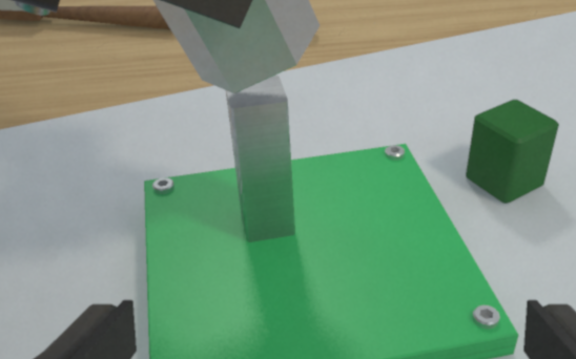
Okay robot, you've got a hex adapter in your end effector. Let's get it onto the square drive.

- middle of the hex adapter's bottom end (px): (260, 54)
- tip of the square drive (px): (255, 91)
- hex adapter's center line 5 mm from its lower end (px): (250, 33)
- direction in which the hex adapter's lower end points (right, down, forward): [0.37, 0.68, 0.63]
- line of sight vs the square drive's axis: 61 degrees

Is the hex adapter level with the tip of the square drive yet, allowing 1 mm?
no
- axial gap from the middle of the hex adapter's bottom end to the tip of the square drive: 10.8 mm
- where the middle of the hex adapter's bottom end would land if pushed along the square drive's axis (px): (264, 99)
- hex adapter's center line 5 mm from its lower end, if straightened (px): (258, 31)

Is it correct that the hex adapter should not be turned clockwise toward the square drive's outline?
Yes

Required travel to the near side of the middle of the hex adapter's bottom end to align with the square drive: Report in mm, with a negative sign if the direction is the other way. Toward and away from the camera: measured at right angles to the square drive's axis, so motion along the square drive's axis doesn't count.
-4.2

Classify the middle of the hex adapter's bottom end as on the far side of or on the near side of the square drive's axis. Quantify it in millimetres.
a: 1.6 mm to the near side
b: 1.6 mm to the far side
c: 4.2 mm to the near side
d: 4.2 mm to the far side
c

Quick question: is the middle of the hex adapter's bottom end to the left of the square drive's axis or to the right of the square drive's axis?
right

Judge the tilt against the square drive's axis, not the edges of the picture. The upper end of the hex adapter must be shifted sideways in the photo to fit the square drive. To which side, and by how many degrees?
Right, 22°

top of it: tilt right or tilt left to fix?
right
